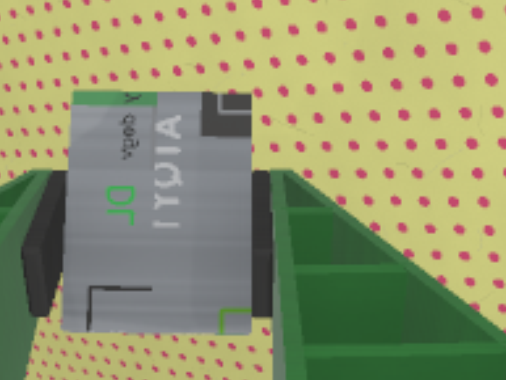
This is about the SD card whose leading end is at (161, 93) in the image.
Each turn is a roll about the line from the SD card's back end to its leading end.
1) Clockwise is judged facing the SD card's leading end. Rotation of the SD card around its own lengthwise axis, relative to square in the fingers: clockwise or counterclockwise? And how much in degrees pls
counterclockwise, 3.2°
